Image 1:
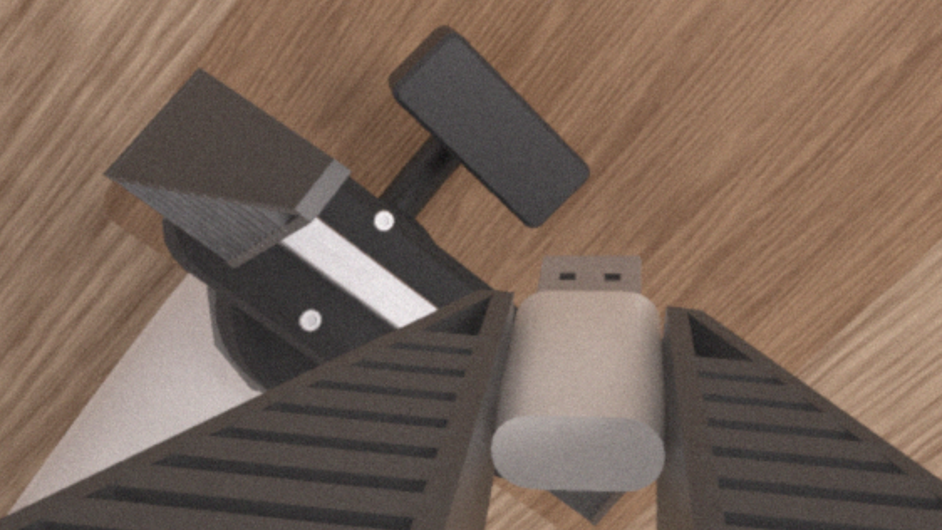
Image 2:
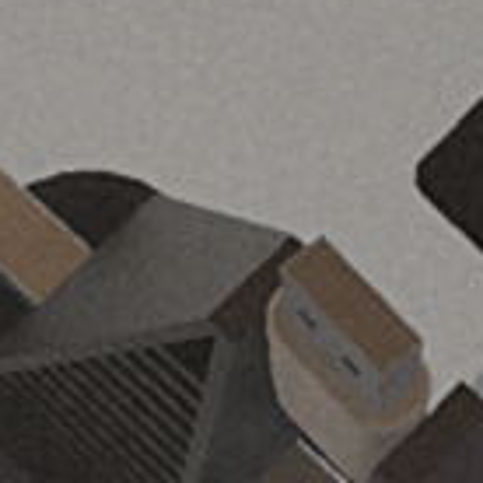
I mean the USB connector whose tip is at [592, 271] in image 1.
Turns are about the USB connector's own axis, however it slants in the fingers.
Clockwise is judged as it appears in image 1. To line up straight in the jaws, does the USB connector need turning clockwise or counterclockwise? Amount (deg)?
Clockwise, 5°
